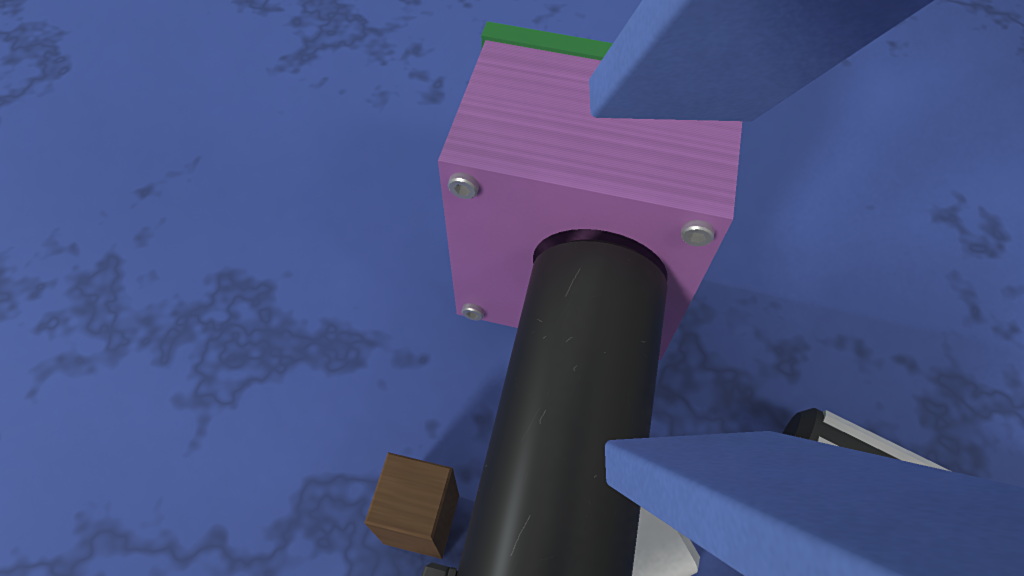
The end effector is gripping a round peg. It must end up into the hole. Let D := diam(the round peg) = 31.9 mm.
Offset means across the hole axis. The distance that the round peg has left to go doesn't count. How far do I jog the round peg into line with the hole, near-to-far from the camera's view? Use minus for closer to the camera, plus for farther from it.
+1.0 mm
